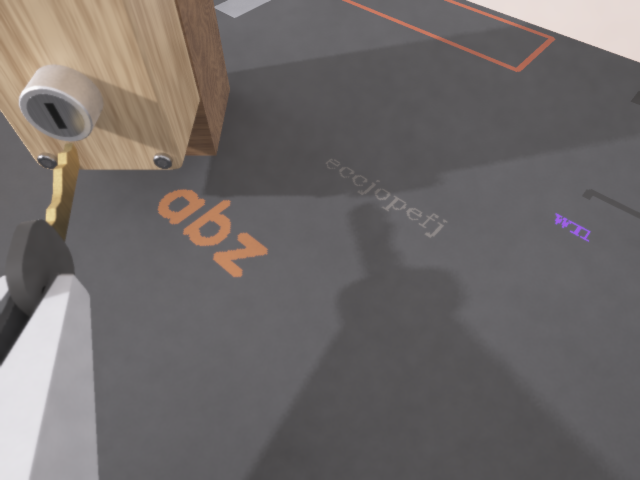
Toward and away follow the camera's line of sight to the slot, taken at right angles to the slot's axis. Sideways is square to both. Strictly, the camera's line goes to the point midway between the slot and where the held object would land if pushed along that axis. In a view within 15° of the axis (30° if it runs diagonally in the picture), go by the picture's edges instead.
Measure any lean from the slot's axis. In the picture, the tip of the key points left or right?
left

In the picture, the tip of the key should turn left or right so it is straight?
right

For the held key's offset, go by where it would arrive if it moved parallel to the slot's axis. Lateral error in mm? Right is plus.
6.3 mm

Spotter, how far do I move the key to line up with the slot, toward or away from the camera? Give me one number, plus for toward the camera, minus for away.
+4.2 mm

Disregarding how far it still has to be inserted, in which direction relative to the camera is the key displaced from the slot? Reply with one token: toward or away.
away

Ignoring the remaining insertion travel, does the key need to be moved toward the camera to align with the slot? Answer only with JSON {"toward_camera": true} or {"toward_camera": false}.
{"toward_camera": true}
